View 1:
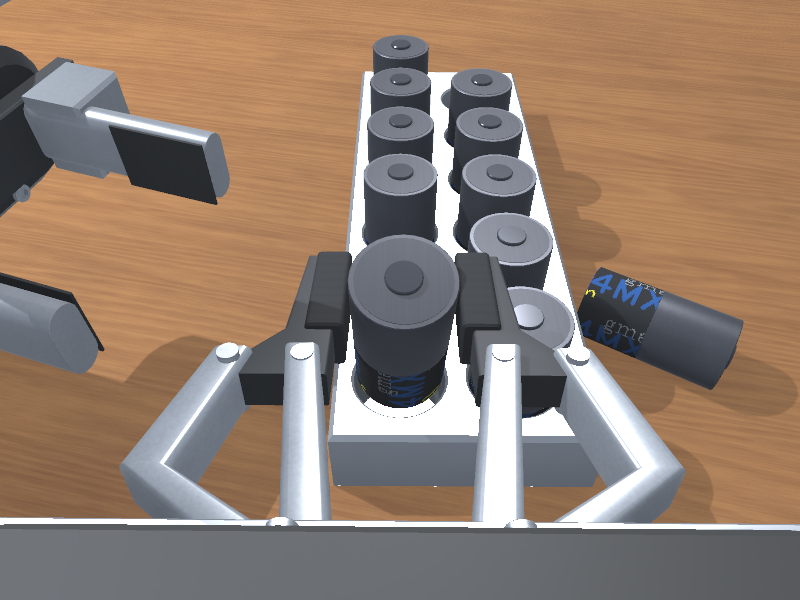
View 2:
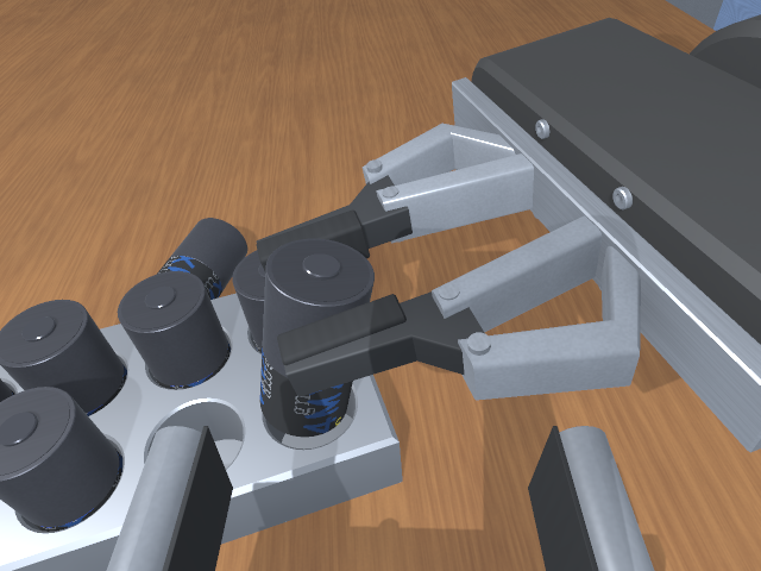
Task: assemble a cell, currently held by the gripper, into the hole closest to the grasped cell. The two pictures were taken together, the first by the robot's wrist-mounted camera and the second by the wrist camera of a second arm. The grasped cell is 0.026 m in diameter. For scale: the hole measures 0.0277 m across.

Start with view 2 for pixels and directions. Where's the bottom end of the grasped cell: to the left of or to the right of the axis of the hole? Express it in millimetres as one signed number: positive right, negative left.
-1.2
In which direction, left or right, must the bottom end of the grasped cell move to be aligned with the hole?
Right
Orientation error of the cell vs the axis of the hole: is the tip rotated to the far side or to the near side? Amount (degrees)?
0°
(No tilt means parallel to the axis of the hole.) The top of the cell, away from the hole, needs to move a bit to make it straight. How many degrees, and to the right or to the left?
15° to the left
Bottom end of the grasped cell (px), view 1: (399, 367)
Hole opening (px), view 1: (399, 377)
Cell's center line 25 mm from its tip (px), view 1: (401, 329)
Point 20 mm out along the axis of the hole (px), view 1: (400, 333)
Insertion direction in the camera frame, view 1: [-0.01, 0.70, 0.71]
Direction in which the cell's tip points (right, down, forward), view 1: [-0.02, 0.50, 0.87]
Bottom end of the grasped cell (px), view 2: (304, 400)
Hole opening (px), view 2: (310, 405)
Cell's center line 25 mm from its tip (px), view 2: (312, 341)
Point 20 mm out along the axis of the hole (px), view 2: (298, 365)
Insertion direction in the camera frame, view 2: [0.07, 0.72, 0.69]
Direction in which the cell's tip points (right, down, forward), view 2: [-0.17, 0.77, 0.62]
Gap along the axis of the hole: 3.2 mm
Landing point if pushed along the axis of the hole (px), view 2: (306, 406)
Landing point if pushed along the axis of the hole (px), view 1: (399, 374)
